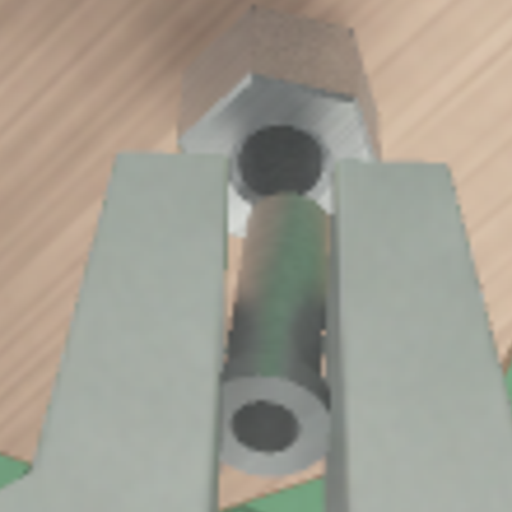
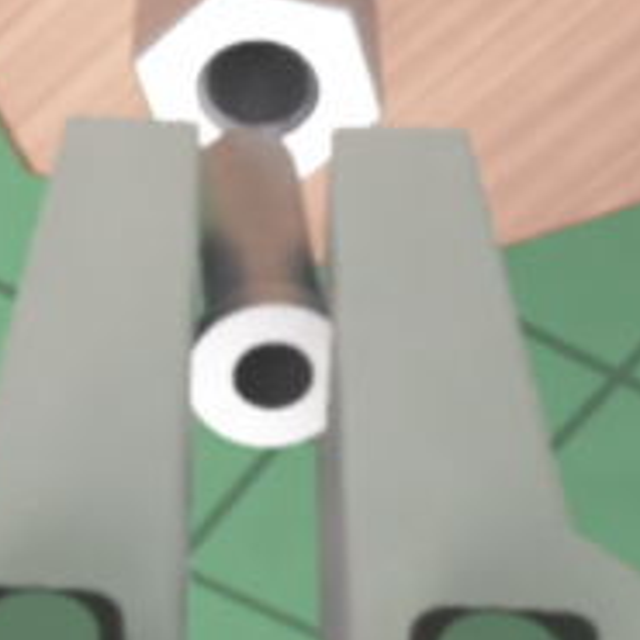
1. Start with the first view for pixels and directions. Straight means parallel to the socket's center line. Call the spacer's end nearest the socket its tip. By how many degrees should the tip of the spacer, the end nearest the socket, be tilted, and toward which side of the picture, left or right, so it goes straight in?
4.5° to the left
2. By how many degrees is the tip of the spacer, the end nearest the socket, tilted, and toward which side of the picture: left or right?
4.5° to the right
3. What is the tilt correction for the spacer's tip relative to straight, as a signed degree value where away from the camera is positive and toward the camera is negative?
+6.1°
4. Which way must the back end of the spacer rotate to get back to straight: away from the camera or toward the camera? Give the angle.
Toward the camera, 6.1°
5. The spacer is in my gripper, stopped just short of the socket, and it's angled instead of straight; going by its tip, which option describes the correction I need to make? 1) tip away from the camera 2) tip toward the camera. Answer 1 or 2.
1
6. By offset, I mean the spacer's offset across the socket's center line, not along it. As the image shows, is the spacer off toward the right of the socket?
Yes
